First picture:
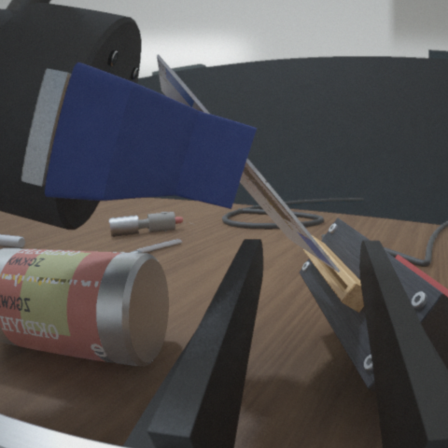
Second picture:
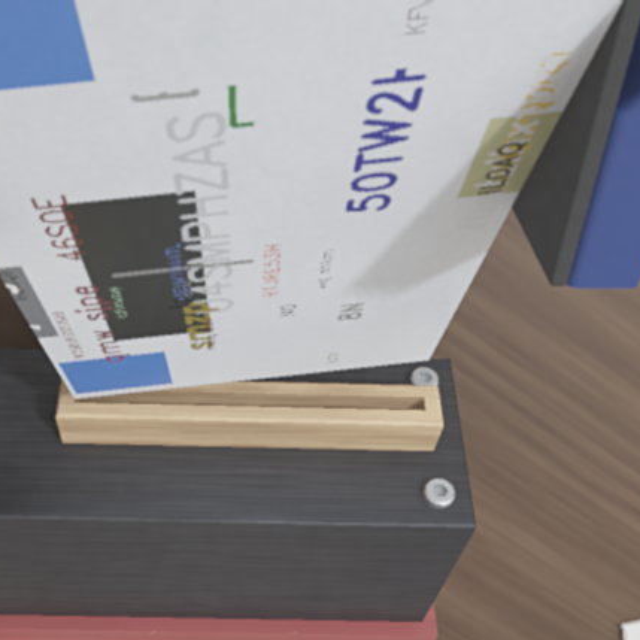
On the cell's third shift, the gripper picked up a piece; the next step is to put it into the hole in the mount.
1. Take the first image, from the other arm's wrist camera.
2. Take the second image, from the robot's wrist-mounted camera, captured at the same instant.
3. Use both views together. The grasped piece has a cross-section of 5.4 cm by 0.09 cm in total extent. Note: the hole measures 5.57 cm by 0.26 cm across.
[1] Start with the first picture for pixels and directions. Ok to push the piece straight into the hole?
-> Not yet. Tilt the piece's rear end 16 degrees down in the image and 4 degrees away from the camera, pivoting on its tip. Turn it 7 degrees clockwise, as seen from its rear end. Then guide it straight in.

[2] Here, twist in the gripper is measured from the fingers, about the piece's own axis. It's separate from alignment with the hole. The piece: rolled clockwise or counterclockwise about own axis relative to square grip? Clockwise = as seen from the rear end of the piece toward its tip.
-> counterclockwise
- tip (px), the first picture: [310, 252]
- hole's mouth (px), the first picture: [323, 262]
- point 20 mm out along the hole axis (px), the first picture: [282, 236]
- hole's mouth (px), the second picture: [250, 399]
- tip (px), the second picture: [252, 376]
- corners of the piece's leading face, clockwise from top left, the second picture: [83, 392], [418, 355], [419, 361], [84, 398]
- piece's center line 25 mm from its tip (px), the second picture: [252, 306]
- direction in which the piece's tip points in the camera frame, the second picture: [0.01, 0.29, 0.96]
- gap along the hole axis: 6.8 mm
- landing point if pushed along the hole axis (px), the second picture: [250, 402]
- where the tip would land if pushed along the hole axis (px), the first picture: [324, 261]
